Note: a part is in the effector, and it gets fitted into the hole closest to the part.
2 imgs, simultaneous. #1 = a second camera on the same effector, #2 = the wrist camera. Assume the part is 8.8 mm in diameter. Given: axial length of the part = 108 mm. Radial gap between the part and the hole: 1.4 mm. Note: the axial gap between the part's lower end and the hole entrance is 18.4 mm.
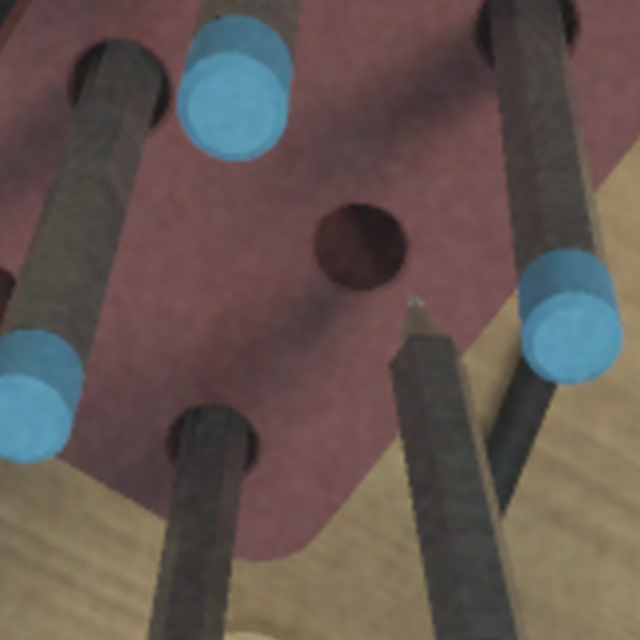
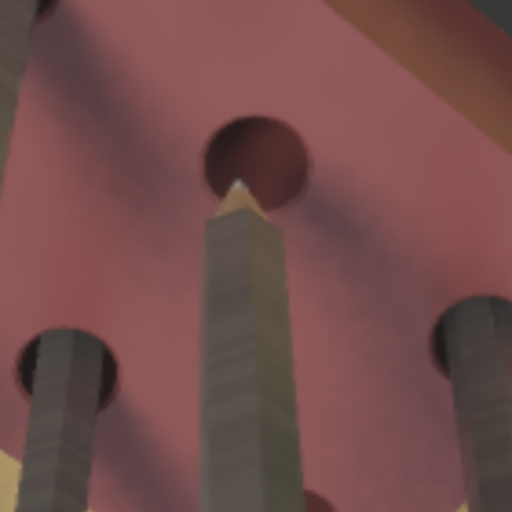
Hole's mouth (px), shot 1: (360, 250)
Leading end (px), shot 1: (414, 297)
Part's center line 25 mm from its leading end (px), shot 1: (434, 402)
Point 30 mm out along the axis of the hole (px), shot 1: (355, 361)
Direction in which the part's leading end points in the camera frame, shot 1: [-0.12, -0.63, 0.77]
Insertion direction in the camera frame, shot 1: [-0.03, -0.62, 0.79]
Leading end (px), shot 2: (238, 184)
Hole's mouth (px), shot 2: (256, 167)
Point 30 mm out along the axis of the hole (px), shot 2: (256, 297)
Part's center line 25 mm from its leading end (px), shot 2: (242, 281)
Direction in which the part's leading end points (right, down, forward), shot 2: [-0.02, -0.52, 0.85]
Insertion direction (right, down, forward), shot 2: [0.00, -0.59, 0.80]
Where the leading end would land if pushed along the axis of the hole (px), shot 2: (239, 110)
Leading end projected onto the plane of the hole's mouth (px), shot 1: (413, 232)

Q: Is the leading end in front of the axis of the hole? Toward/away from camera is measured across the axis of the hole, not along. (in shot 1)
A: Yes

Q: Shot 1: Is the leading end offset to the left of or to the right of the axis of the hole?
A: Right

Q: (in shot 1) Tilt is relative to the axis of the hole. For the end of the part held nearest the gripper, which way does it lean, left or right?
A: right

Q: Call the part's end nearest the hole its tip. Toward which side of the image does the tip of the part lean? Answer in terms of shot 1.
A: Left
